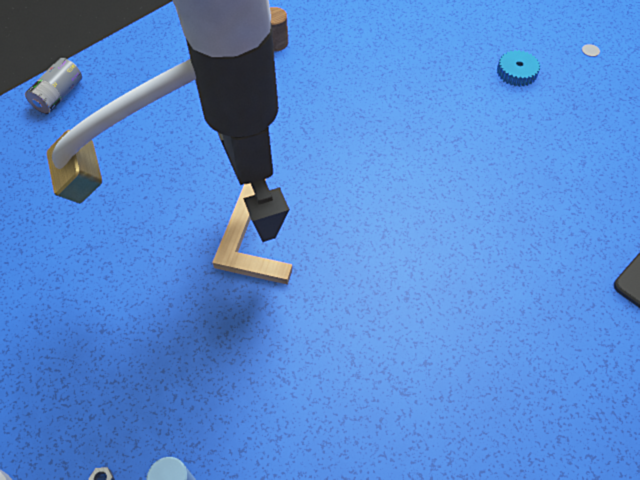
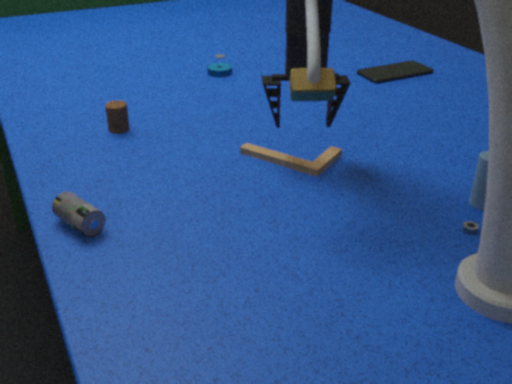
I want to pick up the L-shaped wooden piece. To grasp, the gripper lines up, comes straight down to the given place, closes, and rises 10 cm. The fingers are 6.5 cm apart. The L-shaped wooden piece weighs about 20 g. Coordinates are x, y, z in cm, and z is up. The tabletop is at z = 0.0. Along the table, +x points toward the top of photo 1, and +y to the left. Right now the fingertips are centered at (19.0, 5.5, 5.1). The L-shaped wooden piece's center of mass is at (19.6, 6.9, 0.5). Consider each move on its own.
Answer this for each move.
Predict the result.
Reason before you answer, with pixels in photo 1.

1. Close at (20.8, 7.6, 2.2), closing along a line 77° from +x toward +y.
Open fingertips: (209, 205) and (271, 217)
Their height above the table: 2.2 cm
Way in: clear.
Between the pads: nothing. They close 1.1 cm short of it.
Answer: The fingers miss it, and close on air.

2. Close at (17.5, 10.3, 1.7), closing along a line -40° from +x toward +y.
Open fingertips: (186, 264) and (234, 221)
Their height above the table: 1.7 cm
Way in: clear.
Between the pads: nothing. They close 0.7 cm short of it.
Answer: The fingers miss it, and close on air.

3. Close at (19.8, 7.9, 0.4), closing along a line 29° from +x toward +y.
Open fingertips: (224, 207) and (251, 254)
Their height above the table: 0.4 cm
Way in: a finger hits the L-shaped wooden piece at (245, 254).
Answer: A finger hits the L-shaped wooden piece on the way in.

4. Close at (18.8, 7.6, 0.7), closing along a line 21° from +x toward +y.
Open fingertips: (230, 211) and (249, 262)
Their height above the table: 0.7 cm
Way in: a finger hits the L-shaped wooden piece at (234, 208).
Answer: A finger hits the L-shaped wooden piece on the way in.
